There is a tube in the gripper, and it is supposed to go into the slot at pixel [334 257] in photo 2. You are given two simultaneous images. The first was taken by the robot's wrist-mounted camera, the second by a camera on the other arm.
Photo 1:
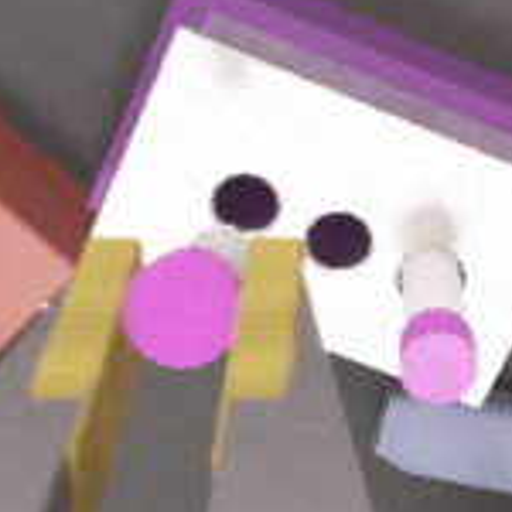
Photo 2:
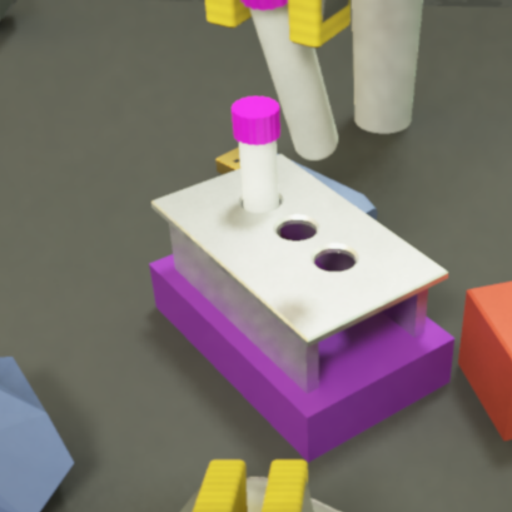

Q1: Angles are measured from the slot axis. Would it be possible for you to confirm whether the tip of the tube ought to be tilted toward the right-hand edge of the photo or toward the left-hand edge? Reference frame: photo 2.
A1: It ought to be tilted toward the left-hand edge.
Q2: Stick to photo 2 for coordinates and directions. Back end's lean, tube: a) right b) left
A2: b
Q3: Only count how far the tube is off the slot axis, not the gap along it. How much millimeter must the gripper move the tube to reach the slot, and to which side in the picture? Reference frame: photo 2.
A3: 3 mm to the right
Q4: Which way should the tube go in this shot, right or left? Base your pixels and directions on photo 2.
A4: It should go right.
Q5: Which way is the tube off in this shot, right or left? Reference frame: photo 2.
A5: It's off to the left.
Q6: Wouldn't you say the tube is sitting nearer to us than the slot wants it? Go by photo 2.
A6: Yes
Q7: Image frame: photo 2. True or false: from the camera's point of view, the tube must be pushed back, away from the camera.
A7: True
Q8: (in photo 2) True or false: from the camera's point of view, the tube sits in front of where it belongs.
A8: True
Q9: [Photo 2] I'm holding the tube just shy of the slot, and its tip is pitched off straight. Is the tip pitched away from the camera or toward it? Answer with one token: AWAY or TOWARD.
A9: AWAY
